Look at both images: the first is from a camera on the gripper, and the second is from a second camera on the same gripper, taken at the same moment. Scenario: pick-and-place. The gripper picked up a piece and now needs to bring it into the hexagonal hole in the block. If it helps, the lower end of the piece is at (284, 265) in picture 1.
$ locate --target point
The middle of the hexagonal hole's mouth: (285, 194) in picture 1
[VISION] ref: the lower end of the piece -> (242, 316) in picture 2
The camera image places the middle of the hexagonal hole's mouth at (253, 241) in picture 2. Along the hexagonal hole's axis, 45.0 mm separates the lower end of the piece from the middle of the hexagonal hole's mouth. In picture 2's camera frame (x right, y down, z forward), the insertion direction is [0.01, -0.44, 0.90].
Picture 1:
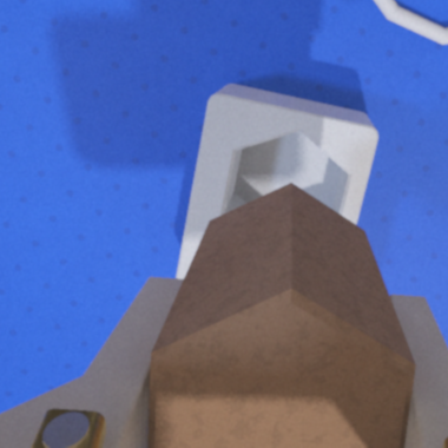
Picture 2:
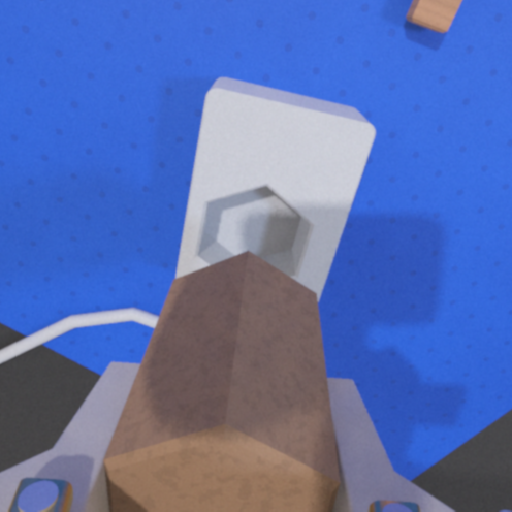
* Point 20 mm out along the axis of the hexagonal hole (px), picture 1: (282, 217)
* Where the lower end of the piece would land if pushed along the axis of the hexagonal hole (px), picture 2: (247, 237)
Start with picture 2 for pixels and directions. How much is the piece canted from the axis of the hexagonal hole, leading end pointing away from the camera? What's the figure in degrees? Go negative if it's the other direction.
-1
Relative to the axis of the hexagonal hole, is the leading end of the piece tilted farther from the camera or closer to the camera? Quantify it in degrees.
Closer, 1 degree
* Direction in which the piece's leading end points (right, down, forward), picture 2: [0.04, -0.46, 0.89]
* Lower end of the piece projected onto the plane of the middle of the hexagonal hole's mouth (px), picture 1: (291, 199)
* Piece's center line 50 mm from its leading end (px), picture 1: (279, 431)
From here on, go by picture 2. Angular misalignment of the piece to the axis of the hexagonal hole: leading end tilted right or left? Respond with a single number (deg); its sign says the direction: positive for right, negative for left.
2
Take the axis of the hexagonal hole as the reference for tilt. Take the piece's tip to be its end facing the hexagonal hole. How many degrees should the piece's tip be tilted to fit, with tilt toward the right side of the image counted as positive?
-2°
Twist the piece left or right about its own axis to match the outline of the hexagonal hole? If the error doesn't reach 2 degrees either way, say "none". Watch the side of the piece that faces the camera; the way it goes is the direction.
Right
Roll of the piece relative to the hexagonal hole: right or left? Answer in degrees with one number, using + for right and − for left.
-8
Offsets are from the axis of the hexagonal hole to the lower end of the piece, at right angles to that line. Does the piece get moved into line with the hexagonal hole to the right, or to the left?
right
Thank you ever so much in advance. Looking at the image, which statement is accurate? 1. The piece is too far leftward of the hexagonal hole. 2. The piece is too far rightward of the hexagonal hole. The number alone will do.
1
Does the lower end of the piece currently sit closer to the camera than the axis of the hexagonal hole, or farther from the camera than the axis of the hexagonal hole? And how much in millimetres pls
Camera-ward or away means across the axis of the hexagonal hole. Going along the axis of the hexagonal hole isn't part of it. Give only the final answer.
Closer, 1.6 mm
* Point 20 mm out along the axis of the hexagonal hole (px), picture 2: (251, 271)
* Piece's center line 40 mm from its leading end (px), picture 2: (225, 459)
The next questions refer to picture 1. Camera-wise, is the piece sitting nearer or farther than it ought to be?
farther
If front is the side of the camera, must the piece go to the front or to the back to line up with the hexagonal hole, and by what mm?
To the front, 1.4 mm.
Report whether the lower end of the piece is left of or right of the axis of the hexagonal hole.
Right
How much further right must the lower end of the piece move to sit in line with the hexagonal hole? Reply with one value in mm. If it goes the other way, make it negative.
-2.0
